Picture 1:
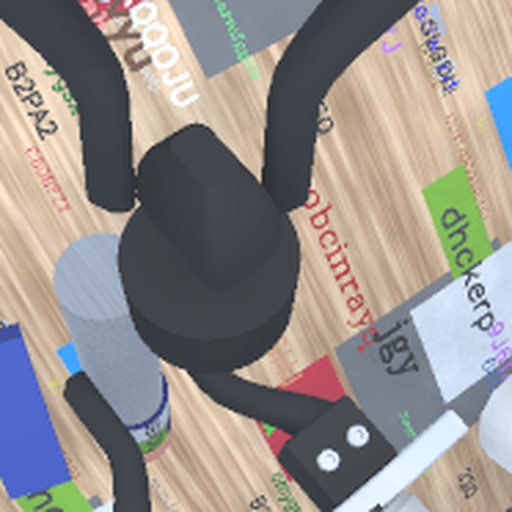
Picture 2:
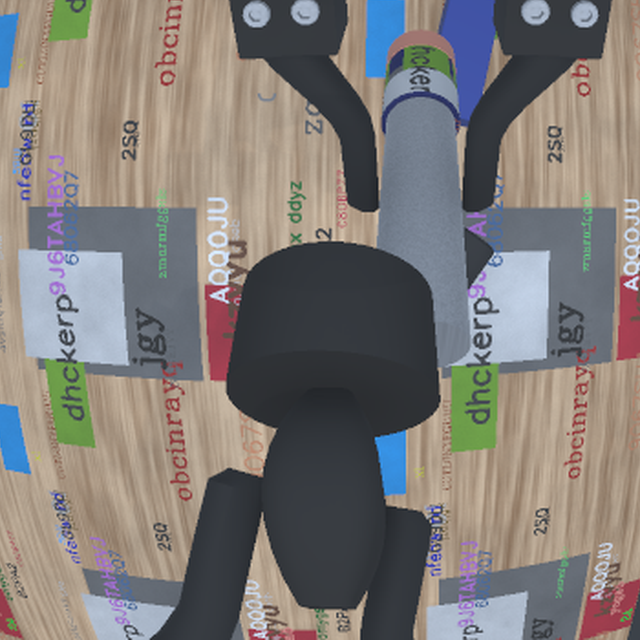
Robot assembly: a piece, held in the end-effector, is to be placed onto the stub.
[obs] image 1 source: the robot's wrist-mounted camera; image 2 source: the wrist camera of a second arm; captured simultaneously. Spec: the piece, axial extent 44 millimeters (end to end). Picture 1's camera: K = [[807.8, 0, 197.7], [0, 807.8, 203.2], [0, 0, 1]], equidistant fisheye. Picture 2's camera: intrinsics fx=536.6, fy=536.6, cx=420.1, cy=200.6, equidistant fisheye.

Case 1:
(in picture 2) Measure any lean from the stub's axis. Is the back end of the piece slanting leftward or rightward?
It slants rightward.
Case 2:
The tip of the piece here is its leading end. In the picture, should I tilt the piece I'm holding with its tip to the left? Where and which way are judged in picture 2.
No
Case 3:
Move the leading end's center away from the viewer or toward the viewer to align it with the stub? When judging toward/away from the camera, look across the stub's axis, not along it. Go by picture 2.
away
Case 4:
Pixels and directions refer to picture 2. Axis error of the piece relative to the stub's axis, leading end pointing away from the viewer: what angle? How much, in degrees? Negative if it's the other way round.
1
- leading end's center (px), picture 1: (210, 296)
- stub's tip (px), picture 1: (101, 275)
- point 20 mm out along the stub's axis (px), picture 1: (89, 216)
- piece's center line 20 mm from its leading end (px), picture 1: (208, 242)
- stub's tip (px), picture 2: (420, 346)
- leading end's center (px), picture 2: (337, 302)
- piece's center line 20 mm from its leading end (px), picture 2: (331, 427)
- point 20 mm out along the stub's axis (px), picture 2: (419, 455)
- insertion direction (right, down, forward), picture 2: [0.00, -0.70, 0.71]
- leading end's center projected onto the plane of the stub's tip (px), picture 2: (338, 293)
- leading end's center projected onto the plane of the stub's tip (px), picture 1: (210, 300)
